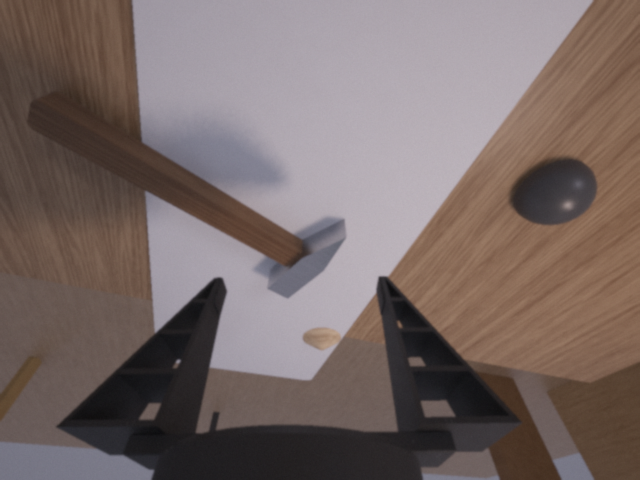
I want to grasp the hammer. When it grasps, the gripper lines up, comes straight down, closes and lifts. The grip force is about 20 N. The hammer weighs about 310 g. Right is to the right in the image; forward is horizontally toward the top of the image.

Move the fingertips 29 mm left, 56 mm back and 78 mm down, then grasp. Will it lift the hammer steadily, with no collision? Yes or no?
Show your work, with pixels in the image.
Open fingertips: (225, 254) and (320, 253)
Their height above the table: 6 mm
Way in: a finger hits the hammer at (321, 262).
Answer: No
